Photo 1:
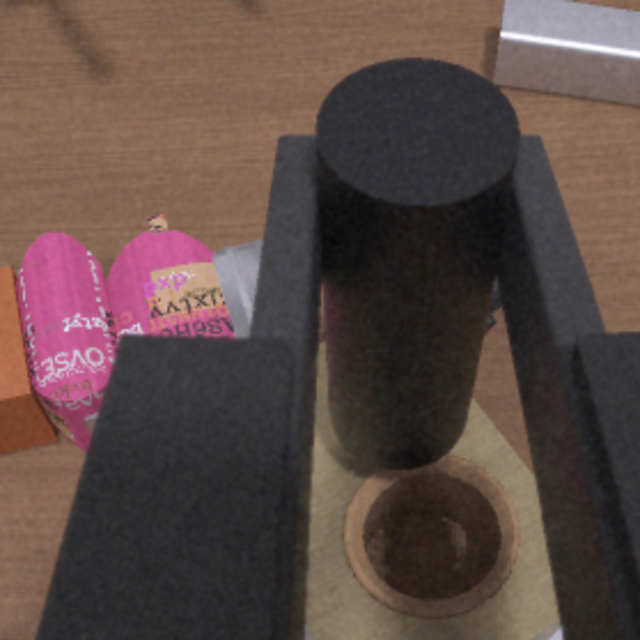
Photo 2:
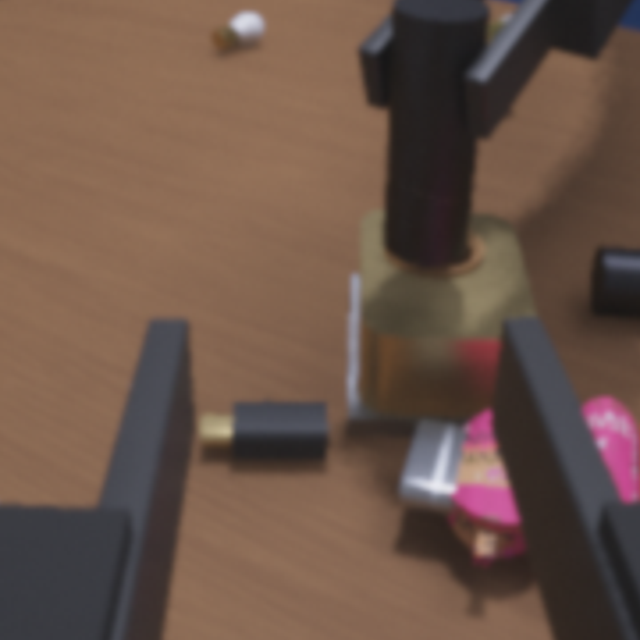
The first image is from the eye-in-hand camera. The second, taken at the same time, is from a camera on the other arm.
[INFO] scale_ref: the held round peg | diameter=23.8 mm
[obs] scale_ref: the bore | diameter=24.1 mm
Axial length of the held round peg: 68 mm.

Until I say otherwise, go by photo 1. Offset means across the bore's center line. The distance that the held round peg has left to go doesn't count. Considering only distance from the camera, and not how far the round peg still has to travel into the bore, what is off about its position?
It is too far from the camera
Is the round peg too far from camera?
Yes
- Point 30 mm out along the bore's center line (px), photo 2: (442, 153)
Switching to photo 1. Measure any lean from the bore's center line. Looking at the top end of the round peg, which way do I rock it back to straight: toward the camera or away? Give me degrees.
Toward the camera, 2°
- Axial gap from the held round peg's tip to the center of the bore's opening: 11.8 mm
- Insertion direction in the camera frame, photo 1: [-0.01, 0.70, 0.71]
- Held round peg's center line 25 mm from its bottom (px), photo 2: (431, 162)
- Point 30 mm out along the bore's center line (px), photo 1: (448, 467)
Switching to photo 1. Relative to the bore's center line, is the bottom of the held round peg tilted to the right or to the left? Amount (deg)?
1° right
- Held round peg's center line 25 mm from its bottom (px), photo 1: (404, 329)
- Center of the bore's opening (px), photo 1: (433, 531)
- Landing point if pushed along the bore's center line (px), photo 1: (395, 435)
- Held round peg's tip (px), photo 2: (425, 242)
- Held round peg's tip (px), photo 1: (398, 407)
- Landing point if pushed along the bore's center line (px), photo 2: (421, 277)
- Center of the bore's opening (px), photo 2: (434, 243)
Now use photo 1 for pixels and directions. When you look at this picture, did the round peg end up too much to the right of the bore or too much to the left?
left
